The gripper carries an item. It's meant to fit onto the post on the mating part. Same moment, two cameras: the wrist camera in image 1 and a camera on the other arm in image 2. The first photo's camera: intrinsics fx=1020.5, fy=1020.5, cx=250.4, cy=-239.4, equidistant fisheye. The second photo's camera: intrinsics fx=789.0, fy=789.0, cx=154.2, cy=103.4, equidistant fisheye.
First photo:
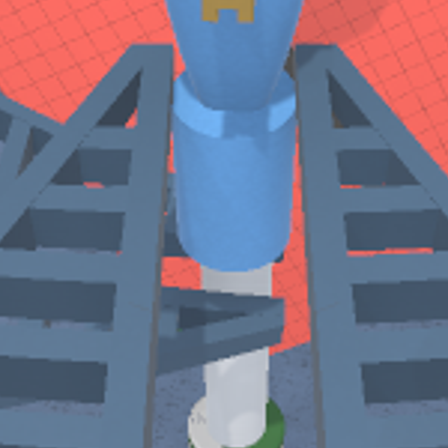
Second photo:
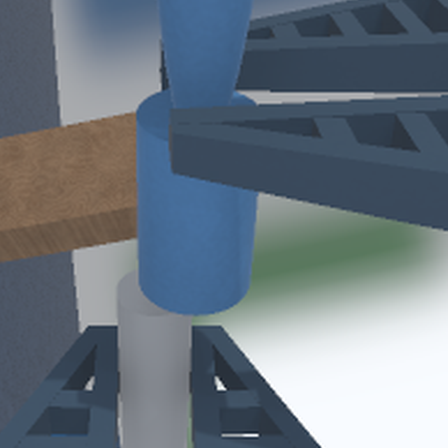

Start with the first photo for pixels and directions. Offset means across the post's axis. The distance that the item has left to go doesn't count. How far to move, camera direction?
5.1 mm away from the camera.

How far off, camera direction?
5.1 mm too close to the camera.

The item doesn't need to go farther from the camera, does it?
Yes, it does.
